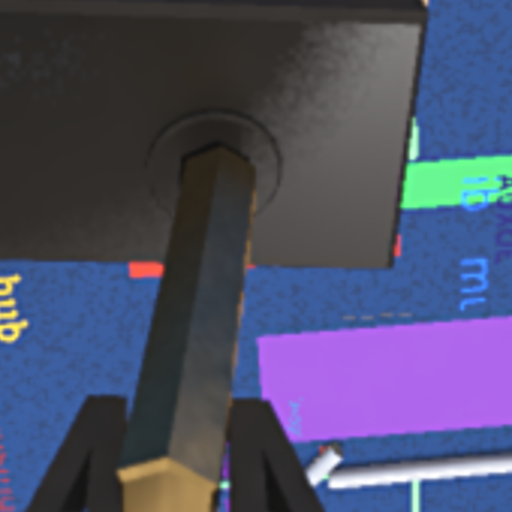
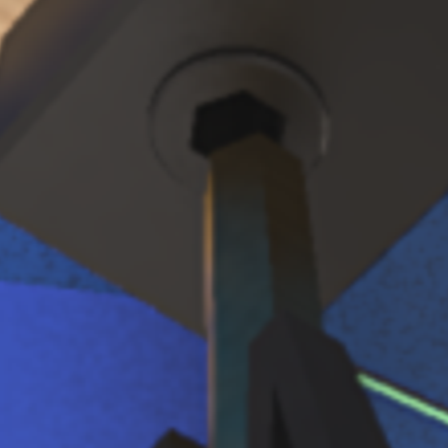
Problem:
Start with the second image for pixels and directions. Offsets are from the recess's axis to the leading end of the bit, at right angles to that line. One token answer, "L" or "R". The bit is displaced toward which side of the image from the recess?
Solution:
R
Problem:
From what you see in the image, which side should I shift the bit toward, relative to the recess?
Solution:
The left
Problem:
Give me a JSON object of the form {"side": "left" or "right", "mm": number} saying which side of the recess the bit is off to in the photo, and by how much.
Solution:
{"side": "right", "mm": 1.3}
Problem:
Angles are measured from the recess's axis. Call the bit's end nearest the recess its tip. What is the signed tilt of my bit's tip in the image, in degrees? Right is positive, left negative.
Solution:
-3°
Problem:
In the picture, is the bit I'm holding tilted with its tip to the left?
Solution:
Yes
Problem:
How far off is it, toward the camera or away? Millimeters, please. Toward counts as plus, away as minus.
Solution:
-1.5 mm
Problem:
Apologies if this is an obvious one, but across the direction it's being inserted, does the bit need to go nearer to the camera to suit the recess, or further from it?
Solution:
nearer
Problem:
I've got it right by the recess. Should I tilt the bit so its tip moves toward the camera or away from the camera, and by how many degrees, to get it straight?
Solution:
Tip toward the camera, 9°
